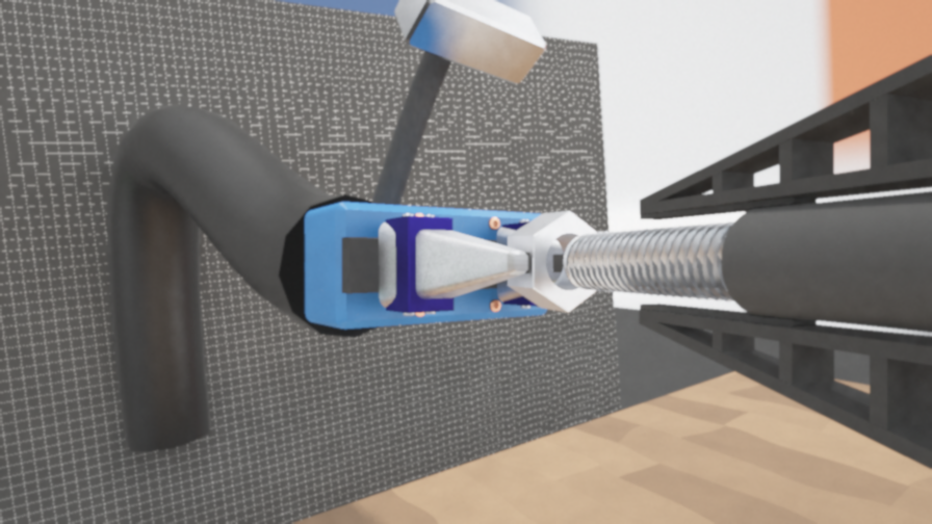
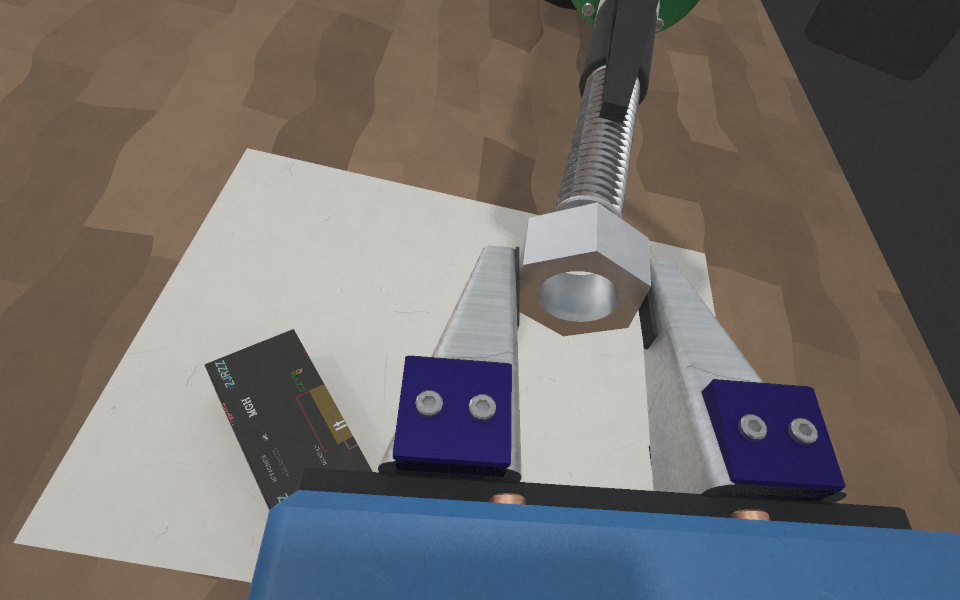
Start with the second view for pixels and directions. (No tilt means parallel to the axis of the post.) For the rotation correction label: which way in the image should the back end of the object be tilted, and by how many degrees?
Left, 6°
